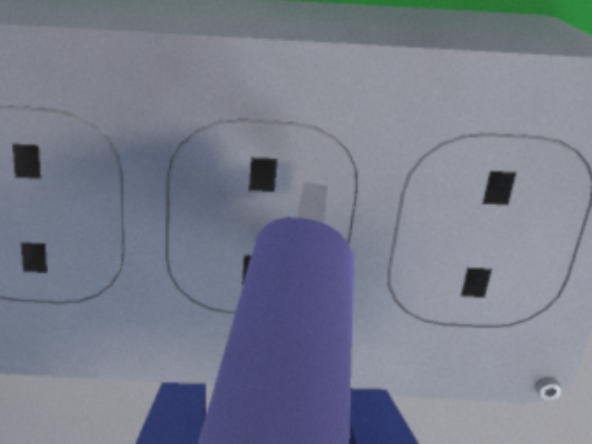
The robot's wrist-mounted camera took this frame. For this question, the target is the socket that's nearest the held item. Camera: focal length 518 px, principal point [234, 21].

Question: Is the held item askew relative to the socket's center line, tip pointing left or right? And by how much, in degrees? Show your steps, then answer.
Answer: Tip at [310, 249]
30 mm back along its center line: [286, 419]
If it were straight, that would be at [340, 425]
The difference has a component of 53.0 px left
At about 8.1 px/mm, that's 53.0 / 8.1 = 6.5 mm
Its rear end leans asin(6.5 / 30) = 13° that way, so its tip points right
Answer: right, 13°

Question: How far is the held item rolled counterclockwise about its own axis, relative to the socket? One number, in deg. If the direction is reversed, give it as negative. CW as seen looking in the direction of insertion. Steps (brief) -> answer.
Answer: Across its tip, its midline runs from [299, 247] to [321, 251]
Matched to the socket, that would run from [299, 247] to [321, 252]
So it's rolled about 2° counterclockwise
Answer: 2
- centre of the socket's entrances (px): [259, 224]
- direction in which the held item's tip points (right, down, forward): [0.24, -0.30, 0.93]
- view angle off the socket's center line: 39°
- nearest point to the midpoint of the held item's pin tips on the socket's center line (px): [260, 252]
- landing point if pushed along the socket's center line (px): [305, 222]
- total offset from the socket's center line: 9.0 mm
